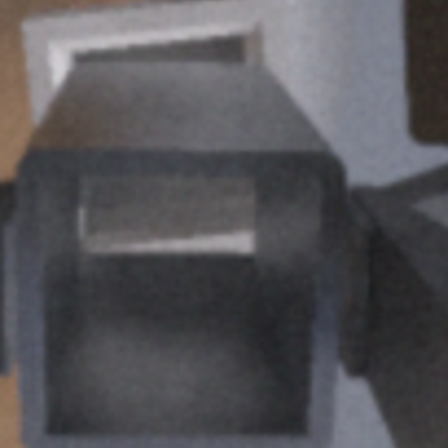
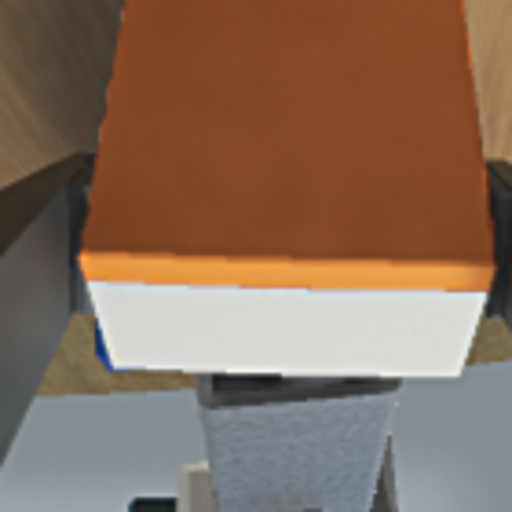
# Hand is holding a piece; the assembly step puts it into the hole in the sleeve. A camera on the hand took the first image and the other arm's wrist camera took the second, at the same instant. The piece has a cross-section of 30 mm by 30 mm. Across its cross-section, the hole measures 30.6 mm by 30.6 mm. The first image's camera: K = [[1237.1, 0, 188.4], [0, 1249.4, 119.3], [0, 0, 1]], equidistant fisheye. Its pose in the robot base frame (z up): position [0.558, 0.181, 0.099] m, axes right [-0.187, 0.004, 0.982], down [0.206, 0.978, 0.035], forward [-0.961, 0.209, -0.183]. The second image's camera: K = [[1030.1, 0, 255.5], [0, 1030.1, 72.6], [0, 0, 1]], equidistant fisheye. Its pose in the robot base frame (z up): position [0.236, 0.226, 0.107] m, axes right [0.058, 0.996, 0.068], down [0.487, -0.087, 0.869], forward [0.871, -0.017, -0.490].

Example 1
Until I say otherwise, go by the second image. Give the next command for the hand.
Twist the piece 7° anticlockwise, as seen from its back end. Then guide it straight in.
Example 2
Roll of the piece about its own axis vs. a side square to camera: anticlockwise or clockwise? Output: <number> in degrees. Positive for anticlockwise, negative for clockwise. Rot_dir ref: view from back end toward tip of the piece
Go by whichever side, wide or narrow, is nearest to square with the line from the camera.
-6
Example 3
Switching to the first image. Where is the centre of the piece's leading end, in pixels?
[168, 166]
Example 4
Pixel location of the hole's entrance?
[166, 137]
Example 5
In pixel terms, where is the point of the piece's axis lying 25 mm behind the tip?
[171, 205]
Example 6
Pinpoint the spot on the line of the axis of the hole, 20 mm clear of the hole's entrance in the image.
[168, 160]
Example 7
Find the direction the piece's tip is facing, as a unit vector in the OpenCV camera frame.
[-0.03, -0.16, 0.99]
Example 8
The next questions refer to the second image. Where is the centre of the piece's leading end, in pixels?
[291, 312]
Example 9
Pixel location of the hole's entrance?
[290, 229]
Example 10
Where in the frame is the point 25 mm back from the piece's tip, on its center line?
[289, 380]
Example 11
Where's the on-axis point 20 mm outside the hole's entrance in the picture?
[289, 302]
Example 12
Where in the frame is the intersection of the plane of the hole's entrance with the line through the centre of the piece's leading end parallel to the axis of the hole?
[292, 229]
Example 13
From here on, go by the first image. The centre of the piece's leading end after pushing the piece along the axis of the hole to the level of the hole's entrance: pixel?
[166, 138]
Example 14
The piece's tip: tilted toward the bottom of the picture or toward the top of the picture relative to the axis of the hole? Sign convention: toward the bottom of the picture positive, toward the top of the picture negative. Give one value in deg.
0
